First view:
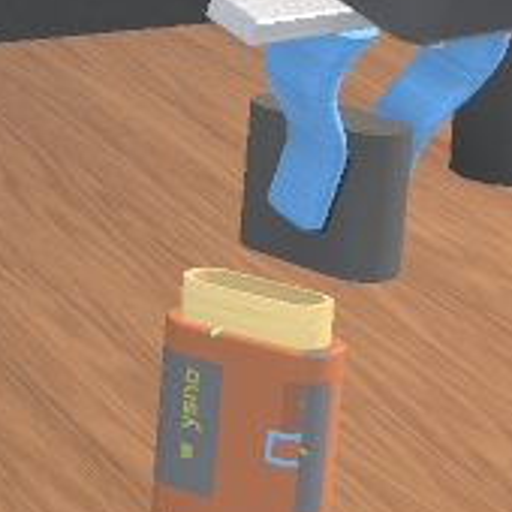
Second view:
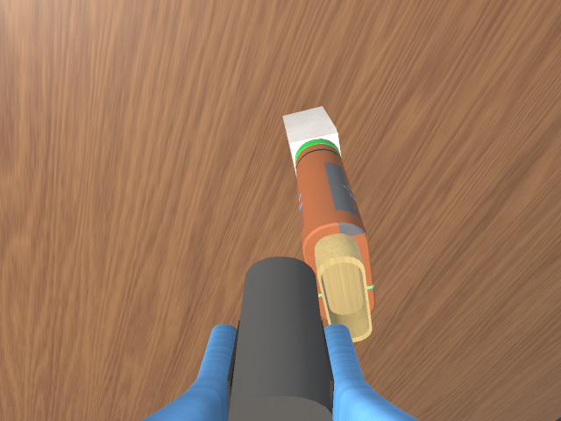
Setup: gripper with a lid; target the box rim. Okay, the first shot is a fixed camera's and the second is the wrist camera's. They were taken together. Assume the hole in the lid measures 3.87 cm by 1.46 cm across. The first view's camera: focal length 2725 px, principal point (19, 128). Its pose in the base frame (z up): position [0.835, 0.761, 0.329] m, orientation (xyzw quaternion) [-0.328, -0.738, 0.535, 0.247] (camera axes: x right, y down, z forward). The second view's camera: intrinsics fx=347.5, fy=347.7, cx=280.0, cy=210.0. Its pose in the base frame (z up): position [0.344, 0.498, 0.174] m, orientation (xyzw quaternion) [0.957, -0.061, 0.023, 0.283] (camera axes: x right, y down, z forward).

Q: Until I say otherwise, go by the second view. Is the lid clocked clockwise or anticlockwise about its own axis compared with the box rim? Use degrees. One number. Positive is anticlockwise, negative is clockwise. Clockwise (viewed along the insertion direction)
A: -13
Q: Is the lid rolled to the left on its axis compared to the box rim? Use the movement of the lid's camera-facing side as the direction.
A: no
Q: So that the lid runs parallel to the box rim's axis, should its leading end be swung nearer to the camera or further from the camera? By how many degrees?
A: 0°
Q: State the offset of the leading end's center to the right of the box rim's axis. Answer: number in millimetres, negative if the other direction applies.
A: -19.0
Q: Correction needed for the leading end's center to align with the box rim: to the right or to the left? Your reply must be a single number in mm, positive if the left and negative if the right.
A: -19.0
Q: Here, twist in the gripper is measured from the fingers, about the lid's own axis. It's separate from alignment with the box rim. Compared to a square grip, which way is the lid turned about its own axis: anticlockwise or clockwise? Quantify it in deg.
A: 0°
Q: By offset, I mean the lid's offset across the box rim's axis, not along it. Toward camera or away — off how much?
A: 3.2 mm toward the camera.
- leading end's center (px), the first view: (318, 257)
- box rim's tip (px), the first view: (258, 287)
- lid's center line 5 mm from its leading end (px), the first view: (320, 237)
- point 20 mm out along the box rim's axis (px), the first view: (265, 203)
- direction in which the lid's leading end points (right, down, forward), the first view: [-0.06, 0.97, 0.24]
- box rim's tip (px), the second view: (346, 303)
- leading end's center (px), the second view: (280, 313)
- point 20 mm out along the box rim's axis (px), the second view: (359, 367)
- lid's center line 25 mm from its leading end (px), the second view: (280, 404)
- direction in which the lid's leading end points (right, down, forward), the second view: [0.00, -0.56, 0.83]
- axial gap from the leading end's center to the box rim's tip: 4.2 mm
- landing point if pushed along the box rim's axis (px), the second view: (280, 301)
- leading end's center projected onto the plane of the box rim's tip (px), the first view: (316, 275)
